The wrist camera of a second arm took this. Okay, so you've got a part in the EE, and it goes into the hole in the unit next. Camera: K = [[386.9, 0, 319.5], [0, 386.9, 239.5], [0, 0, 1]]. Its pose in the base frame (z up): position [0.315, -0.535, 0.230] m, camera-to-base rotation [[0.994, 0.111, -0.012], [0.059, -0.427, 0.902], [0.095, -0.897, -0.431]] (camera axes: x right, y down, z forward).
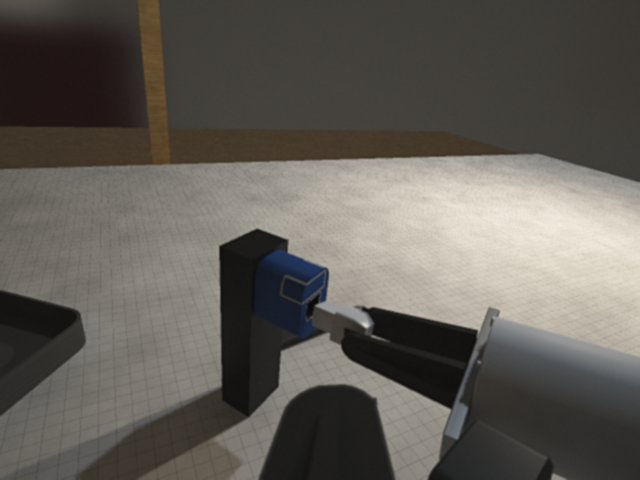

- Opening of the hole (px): (312, 307)
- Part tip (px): (318, 313)
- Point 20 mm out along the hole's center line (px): (343, 320)
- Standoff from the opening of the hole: 3.9 mm
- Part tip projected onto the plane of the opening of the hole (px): (312, 310)
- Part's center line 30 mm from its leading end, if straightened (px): (365, 334)
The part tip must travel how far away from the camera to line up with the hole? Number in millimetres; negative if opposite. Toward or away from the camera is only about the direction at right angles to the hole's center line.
-1.8
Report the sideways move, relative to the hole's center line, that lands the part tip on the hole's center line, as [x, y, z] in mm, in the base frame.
[-0.1, -0.1, 2.6]
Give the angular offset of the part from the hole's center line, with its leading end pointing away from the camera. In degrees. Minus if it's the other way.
2.9
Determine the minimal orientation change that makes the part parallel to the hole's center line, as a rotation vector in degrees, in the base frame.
[1, 2, 2]
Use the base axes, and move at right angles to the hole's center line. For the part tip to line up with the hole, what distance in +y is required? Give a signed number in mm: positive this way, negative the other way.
-0.1
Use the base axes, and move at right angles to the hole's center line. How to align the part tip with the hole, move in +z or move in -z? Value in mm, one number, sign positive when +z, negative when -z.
2.6
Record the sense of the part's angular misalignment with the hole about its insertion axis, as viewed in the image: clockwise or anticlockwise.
clockwise
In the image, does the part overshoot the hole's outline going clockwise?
Yes.
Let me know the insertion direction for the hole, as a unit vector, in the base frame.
[-0.88, 0.47, 0.00]
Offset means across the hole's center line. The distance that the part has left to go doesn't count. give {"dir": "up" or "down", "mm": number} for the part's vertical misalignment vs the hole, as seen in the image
{"dir": "down", "mm": 1.9}
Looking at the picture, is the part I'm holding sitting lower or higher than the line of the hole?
lower
